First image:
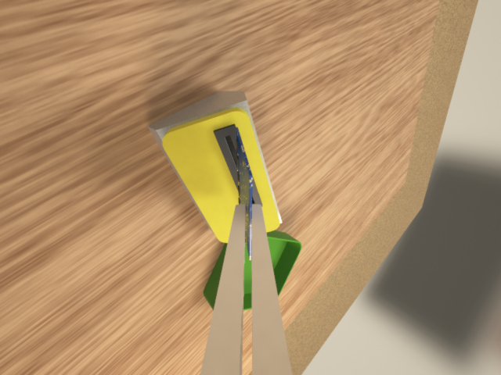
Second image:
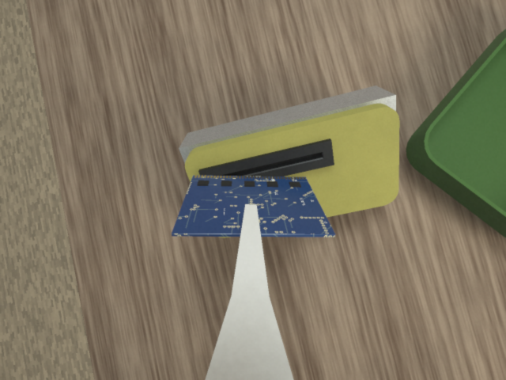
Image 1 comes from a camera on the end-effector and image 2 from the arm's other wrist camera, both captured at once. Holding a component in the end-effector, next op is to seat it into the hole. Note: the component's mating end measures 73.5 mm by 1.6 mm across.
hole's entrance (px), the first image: (241, 174)
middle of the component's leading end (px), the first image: (238, 168)
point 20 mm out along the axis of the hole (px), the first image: (242, 186)
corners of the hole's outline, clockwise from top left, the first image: (225, 137), (229, 136), (254, 203), (250, 204)
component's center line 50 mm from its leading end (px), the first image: (247, 208)
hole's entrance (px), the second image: (266, 168)
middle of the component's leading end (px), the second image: (249, 177)
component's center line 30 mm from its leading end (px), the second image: (251, 198)
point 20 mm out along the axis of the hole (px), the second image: (267, 182)
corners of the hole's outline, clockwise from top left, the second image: (211, 178), (321, 152), (322, 157), (213, 182)
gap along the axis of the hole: 7.9 mm
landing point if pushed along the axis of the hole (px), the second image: (249, 171)
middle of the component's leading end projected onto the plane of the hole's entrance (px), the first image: (237, 163)

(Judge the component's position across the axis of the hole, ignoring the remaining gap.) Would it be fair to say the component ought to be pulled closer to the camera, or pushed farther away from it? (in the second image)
pulled

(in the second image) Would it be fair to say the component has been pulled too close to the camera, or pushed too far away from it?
pushed

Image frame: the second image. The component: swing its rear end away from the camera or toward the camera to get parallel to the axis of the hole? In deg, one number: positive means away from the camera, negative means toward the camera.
3

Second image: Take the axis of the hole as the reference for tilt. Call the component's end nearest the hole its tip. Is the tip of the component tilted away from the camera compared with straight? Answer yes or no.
yes

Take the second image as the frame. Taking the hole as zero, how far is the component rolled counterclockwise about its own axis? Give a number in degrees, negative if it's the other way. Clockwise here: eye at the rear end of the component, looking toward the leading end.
-16

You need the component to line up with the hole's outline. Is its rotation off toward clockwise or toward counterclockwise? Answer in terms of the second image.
It's off toward clockwise.

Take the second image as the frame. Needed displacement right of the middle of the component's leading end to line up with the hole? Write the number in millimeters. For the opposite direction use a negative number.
11.1

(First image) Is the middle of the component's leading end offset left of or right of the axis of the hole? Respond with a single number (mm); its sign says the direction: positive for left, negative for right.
2.3

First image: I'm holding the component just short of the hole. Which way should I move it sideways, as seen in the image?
Right.
